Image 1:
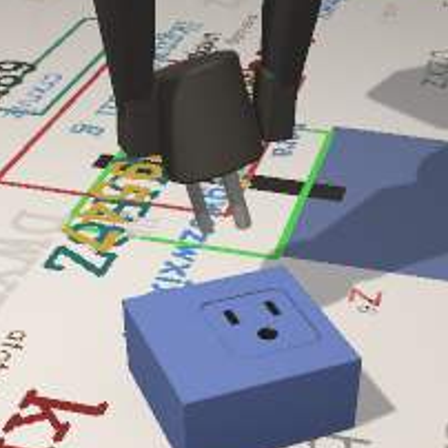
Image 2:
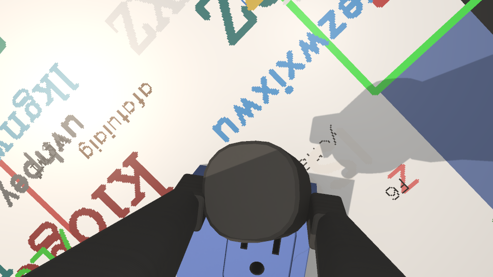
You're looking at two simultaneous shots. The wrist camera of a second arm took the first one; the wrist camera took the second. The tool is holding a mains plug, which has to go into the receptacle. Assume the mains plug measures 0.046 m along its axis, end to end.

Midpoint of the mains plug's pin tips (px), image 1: [234, 225]
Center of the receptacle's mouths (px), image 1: [259, 322]
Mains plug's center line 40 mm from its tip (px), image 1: [192, 85]
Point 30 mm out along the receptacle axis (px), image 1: [261, 226]
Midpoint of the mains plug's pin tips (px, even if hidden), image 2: [279, 196]
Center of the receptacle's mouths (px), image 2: [258, 254]
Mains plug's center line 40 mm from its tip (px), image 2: [253, 191]
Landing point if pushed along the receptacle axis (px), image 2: [281, 185]
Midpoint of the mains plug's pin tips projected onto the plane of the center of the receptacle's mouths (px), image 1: [233, 265]
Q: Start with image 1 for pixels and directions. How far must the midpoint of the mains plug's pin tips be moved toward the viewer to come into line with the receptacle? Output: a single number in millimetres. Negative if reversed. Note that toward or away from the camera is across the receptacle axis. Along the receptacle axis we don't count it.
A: 29.5
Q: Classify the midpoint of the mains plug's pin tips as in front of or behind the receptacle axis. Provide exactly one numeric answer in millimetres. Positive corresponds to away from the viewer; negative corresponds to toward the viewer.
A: 29.5
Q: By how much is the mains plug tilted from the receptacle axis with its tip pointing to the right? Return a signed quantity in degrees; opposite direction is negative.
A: 17
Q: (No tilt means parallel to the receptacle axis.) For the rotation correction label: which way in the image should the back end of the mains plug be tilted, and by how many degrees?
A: Right, 17°
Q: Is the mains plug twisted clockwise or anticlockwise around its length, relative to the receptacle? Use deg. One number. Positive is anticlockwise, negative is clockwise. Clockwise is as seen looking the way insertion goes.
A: 12
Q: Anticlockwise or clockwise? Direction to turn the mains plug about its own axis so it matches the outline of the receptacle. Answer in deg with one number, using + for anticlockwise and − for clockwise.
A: -12
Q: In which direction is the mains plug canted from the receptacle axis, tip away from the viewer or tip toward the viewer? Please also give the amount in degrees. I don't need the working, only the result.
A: Toward, 14°
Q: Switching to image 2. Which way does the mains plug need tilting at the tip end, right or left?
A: Left
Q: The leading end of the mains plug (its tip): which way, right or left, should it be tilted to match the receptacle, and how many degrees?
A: Left, 11°
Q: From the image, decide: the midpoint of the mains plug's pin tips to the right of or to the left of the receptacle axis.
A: Right
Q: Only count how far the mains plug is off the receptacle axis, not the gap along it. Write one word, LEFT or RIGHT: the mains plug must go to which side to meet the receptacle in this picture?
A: LEFT
